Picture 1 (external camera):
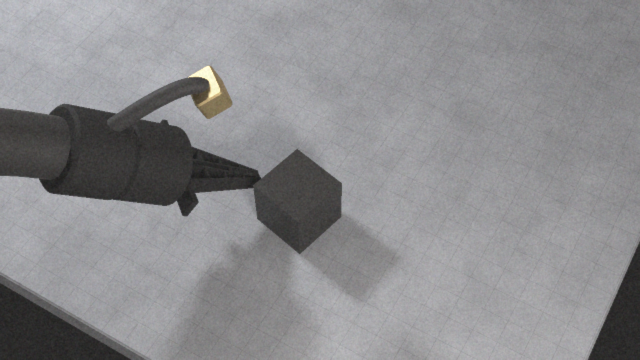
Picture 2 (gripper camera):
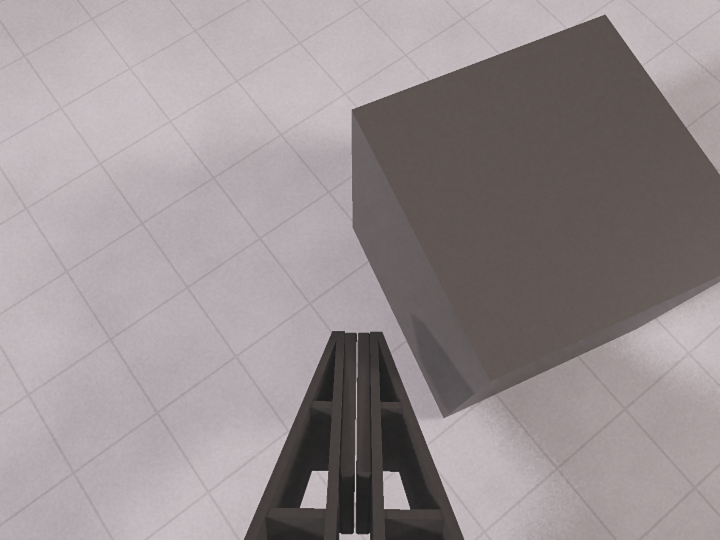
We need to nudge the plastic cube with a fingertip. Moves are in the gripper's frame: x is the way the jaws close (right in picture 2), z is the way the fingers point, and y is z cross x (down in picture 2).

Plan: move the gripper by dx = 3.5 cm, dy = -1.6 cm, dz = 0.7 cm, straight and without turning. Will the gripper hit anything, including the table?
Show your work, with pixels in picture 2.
Path of the gripper's tip: (357, 360) to (527, 280)
Height above the table: 3.4 cm to 4.1 cm
After 1.2 cm, a finger hits the plastic cube at (431, 308).
Answer: Yes.
